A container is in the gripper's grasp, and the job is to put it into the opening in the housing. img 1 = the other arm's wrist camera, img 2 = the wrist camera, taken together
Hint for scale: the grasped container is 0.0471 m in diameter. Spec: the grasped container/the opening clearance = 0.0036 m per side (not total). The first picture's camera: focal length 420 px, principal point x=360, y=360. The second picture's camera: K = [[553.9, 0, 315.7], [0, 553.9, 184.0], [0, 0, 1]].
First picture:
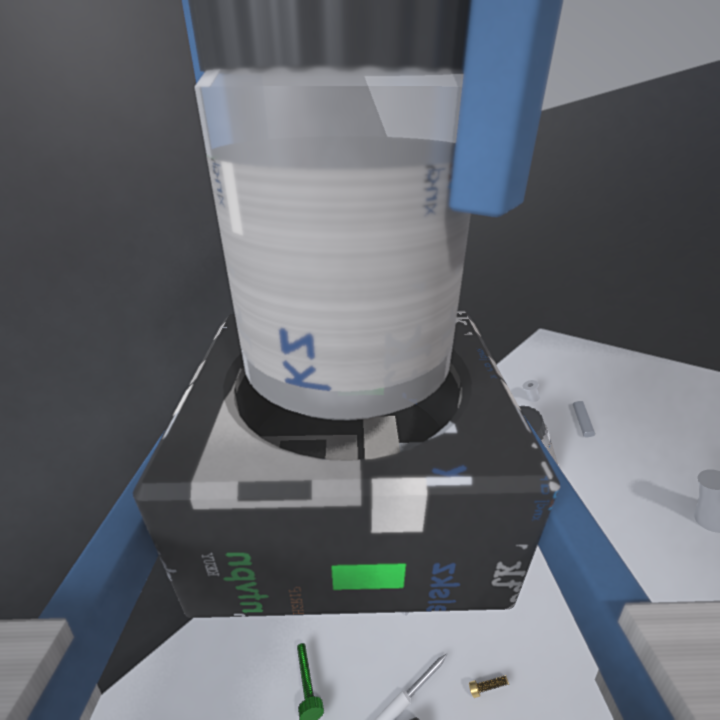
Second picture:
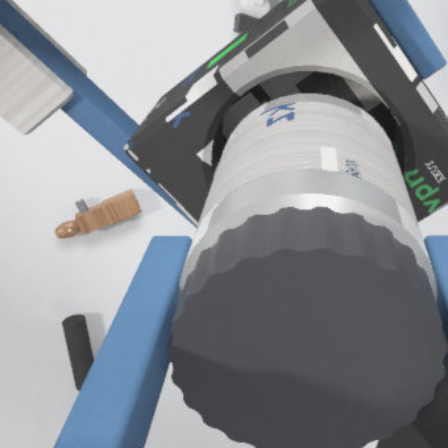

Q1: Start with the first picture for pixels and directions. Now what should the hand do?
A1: It's lined up and straight, so guide it straight in.
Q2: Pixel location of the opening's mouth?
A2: x=348, y=371
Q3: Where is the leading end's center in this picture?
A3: x=348, y=359
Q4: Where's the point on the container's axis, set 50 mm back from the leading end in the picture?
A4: x=343, y=116
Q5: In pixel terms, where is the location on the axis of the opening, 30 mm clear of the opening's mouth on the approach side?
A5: x=345, y=248
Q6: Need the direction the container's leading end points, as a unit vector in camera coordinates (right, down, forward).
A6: [0.00, 0.84, 0.54]
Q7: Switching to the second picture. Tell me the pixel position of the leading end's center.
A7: x=309, y=175
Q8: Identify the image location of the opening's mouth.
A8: x=309, y=169
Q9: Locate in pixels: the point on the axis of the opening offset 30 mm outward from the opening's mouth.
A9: x=308, y=227
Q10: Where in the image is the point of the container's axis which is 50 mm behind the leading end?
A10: x=308, y=292
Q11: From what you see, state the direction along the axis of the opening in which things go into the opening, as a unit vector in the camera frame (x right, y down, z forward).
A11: [-0.01, -0.46, 0.89]
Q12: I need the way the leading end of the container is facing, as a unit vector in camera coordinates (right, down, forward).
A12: [-0.01, -0.46, 0.89]
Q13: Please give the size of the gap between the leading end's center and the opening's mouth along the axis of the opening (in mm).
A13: 3.3 mm
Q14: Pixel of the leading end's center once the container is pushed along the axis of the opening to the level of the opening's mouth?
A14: x=309, y=169
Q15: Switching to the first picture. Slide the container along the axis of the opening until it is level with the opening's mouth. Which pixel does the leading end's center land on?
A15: x=348, y=371
